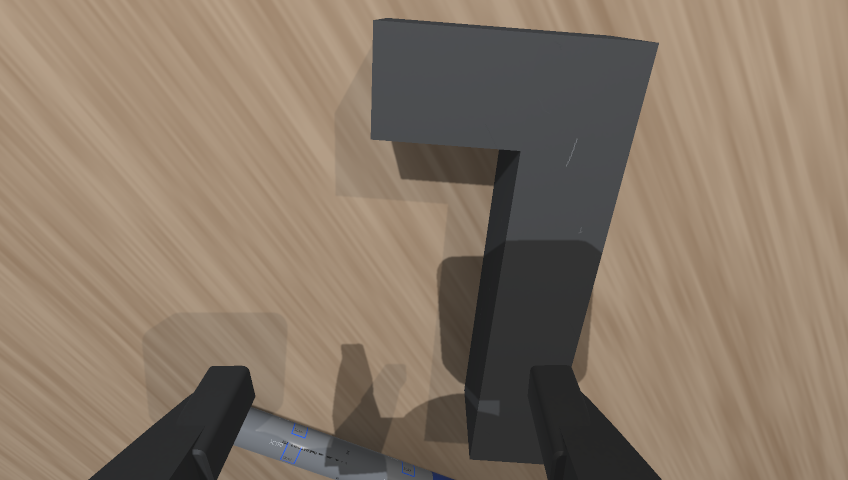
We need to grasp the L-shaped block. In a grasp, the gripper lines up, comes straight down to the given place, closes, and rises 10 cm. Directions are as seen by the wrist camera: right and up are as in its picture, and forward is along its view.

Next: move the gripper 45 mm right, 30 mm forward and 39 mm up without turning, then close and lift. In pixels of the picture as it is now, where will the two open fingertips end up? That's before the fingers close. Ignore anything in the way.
(460, 206) and (672, 204)

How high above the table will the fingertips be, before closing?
32 mm

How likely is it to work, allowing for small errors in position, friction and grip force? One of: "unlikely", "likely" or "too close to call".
too close to call
